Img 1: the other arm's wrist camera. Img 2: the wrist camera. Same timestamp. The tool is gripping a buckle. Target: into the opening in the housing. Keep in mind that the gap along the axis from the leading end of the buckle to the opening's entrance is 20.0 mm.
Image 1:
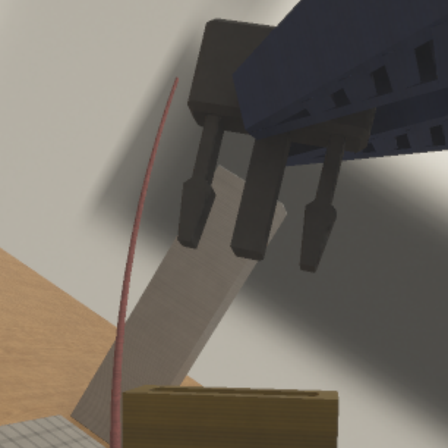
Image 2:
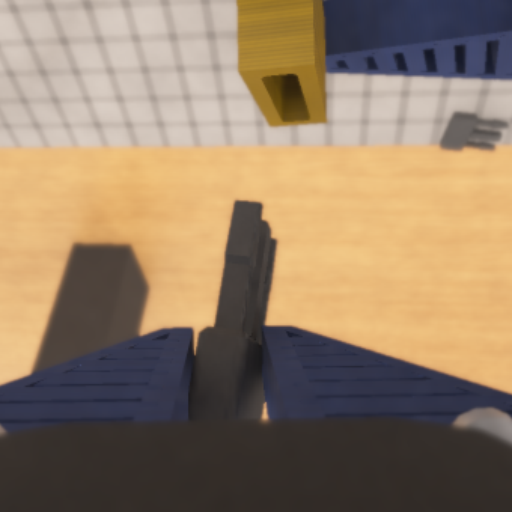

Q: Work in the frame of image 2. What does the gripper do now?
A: Tilt the buckle's tail end 9° to the right and 10° away from the viewer, pivoting on its leading end. Move the buckle 5 mm to the right. Then push it straight in.

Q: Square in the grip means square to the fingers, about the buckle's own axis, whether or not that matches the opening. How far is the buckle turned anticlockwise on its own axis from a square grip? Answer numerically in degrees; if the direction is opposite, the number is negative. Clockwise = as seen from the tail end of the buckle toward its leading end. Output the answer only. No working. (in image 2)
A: +11

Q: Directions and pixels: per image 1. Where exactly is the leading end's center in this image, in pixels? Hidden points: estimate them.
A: (246, 256)

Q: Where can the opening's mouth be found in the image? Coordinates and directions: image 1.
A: (233, 391)

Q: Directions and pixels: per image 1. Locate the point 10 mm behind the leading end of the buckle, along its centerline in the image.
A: (261, 191)

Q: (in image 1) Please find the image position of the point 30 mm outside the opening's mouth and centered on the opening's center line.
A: (236, 179)

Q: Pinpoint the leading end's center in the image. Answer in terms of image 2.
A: (258, 222)

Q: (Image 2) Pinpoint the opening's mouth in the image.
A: (288, 100)

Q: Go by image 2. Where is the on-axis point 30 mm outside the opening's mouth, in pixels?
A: (293, 282)

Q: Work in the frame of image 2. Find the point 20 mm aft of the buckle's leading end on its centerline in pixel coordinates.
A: (239, 344)

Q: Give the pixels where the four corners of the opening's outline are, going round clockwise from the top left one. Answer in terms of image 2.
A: (260, 76), (296, 73), (311, 120), (282, 122)

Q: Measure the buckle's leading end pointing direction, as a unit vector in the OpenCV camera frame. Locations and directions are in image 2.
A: [0.16, -0.96, 0.22]

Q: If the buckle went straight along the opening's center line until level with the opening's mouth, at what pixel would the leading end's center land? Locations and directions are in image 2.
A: (255, 102)

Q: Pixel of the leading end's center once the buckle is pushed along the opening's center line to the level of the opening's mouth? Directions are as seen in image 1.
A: (244, 387)

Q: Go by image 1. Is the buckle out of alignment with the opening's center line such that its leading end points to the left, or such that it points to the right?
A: Left
